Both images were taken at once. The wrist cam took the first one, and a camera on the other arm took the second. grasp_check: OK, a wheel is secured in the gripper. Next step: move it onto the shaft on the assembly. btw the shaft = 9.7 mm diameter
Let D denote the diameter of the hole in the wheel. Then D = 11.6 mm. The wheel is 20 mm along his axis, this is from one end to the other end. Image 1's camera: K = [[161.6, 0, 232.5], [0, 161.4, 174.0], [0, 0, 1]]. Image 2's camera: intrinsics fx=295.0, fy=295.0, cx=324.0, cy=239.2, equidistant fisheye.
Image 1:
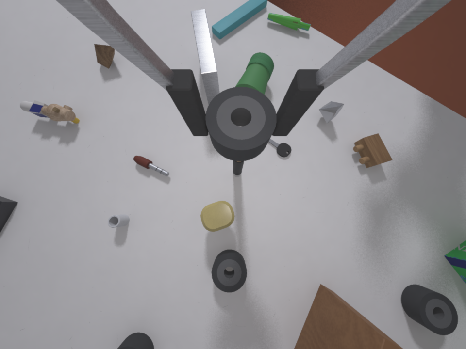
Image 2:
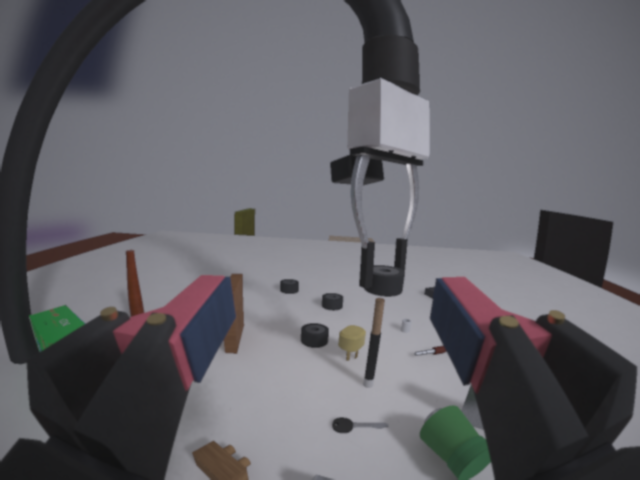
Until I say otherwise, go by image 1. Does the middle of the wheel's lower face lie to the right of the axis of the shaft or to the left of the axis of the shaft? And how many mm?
left, 1.4 mm

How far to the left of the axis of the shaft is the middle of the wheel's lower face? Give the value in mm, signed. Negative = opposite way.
1.4

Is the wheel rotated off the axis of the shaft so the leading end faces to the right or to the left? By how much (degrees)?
0°
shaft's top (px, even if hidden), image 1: (240, 141)
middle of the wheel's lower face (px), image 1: (239, 133)
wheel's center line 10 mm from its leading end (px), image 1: (240, 126)
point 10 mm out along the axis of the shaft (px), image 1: (241, 135)
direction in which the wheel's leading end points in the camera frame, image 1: [0.00, 0.23, 0.97]
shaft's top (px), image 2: (380, 299)
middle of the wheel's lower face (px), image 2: (382, 289)
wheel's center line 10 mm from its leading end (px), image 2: (384, 280)
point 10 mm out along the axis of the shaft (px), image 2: (381, 289)
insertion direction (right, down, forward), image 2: [-0.06, 0.98, 0.17]
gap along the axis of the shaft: 10.1 mm
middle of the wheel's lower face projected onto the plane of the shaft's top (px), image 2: (381, 299)
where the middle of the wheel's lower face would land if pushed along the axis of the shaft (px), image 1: (239, 140)

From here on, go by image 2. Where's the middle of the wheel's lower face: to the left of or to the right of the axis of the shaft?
right
